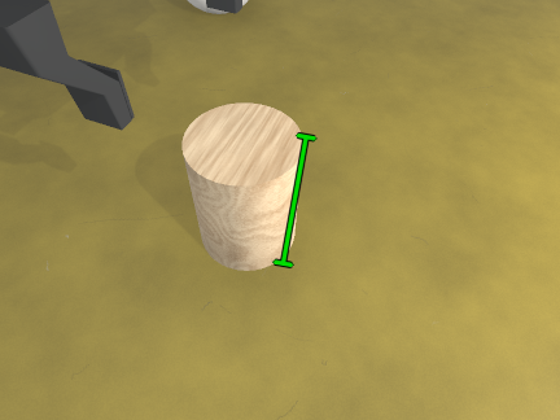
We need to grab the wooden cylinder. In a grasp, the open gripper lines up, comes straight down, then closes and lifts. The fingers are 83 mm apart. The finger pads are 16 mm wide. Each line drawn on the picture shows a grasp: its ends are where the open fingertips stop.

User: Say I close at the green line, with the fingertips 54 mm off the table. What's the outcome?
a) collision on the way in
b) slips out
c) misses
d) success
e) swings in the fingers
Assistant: b
